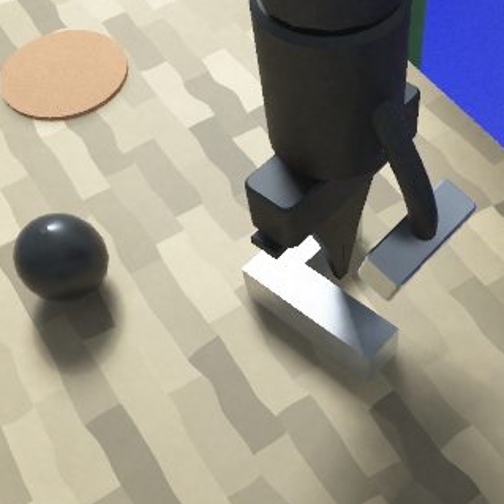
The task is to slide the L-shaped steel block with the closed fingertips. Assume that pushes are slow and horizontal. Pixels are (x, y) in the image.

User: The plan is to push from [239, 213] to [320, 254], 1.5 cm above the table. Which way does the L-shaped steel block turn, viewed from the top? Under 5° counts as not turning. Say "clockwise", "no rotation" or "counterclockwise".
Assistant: clockwise
